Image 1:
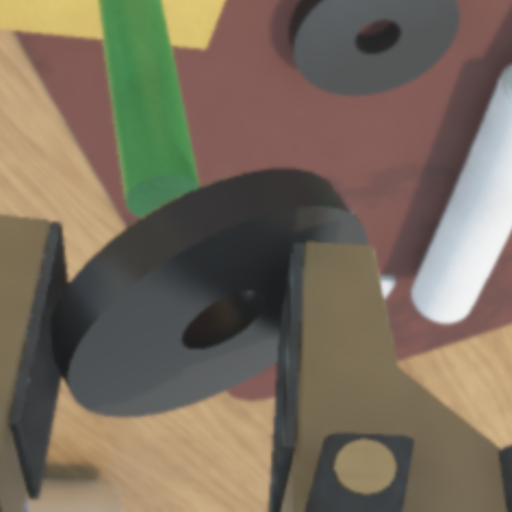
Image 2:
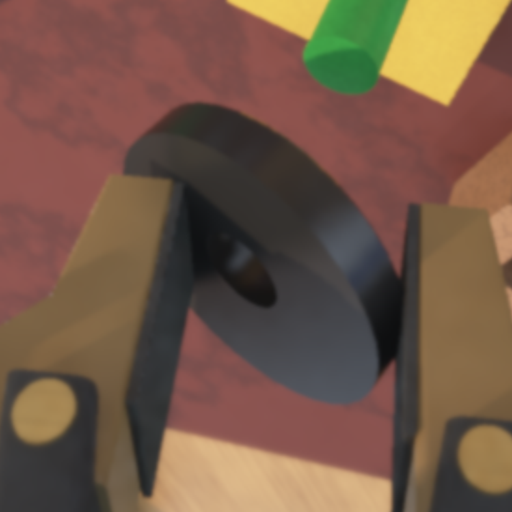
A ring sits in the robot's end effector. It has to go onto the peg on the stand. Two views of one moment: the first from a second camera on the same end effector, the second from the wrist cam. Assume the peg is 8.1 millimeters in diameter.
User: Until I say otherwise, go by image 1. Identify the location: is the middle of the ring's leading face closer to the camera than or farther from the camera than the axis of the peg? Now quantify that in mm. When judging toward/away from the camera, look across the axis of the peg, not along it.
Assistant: 7.4 mm closer

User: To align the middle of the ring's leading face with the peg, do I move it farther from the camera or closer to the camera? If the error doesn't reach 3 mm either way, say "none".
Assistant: farther

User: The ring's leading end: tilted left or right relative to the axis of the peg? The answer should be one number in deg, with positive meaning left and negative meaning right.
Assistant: 18.1

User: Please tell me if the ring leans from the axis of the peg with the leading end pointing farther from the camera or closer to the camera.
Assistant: closer

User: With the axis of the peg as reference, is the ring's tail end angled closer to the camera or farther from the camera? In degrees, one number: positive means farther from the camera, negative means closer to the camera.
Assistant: 2.7

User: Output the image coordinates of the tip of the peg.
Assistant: (163, 197)

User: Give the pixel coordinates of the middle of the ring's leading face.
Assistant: (199, 280)

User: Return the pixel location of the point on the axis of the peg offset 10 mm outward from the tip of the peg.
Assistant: (176, 273)

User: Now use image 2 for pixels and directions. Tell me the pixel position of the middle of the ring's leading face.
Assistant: (274, 234)

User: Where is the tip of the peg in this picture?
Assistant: (340, 65)

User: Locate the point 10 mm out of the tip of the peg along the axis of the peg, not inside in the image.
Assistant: (308, 139)

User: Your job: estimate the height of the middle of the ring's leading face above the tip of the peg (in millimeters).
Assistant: 16.0

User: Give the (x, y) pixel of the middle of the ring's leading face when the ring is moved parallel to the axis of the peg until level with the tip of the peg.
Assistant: (327, 111)

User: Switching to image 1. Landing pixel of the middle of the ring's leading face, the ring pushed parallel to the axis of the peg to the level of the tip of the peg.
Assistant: (174, 152)
